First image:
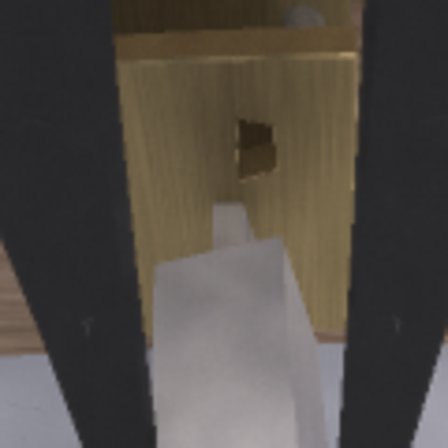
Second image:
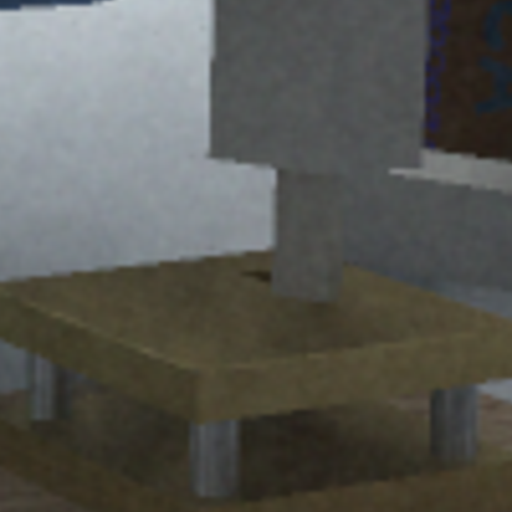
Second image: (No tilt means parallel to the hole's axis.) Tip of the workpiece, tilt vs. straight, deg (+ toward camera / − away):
4.2°
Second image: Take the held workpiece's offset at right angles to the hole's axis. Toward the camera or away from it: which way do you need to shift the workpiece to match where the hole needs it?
Away
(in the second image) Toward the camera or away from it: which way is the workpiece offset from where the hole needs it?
Toward
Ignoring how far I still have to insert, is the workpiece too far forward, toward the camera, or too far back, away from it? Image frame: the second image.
It's too far forward.
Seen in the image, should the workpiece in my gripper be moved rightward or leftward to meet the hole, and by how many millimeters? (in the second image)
Leftward, 3.7 mm
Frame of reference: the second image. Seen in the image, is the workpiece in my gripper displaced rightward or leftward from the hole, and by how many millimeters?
Rightward, 3.7 mm
